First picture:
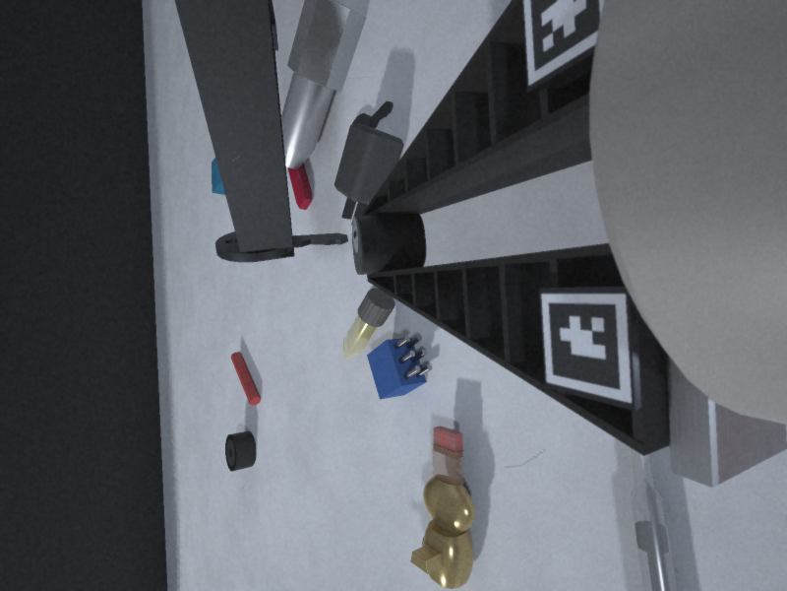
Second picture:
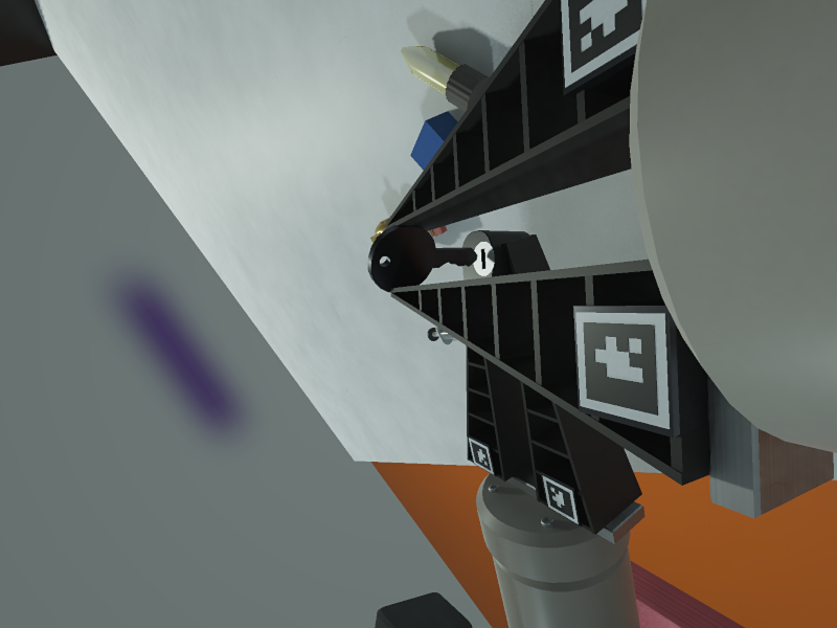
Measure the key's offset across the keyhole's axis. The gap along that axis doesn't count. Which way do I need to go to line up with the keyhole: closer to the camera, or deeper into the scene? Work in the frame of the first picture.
Closer to the camera.

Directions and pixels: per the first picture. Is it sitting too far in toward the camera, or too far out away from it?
Too far out away from it

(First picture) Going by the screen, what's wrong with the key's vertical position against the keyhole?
It's low

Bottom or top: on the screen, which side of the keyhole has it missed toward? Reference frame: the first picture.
bottom

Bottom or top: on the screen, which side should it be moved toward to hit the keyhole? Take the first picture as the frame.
top
